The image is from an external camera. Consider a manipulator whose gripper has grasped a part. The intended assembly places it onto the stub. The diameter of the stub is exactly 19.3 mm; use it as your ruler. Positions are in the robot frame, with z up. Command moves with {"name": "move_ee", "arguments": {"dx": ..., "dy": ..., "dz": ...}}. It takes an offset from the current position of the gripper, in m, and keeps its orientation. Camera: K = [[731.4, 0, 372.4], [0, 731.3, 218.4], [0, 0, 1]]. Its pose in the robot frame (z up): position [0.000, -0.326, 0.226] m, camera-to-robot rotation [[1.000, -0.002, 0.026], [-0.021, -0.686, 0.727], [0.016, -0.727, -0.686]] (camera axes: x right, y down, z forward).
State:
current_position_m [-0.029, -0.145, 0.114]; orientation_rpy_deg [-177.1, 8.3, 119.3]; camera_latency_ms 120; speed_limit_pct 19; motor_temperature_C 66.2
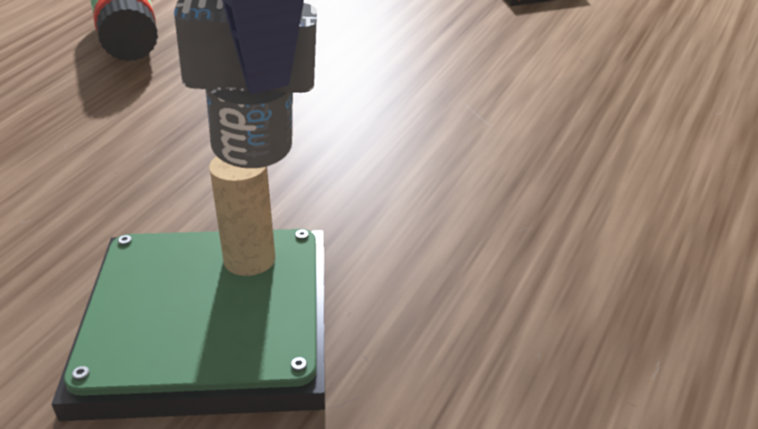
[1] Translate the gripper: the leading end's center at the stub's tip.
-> {"name": "move_ee", "arguments": {"dx": -0.007, "dy": 0.012, "dz": -0.018}}
